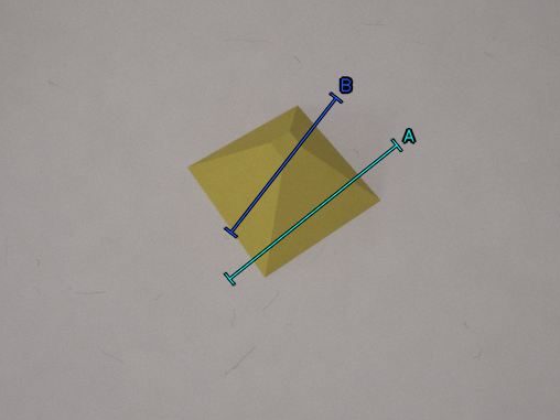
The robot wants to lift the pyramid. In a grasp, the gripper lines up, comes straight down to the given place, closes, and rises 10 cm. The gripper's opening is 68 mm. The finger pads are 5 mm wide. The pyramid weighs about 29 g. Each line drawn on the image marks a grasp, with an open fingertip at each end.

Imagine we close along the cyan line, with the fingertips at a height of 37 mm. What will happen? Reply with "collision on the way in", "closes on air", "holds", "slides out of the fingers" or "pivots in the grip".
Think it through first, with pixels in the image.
Open fingertips: [229, 278] and [396, 145]
Way in: clear.
Between the pads: nothing. They close 31 mm short of it.
Answer: closes on air
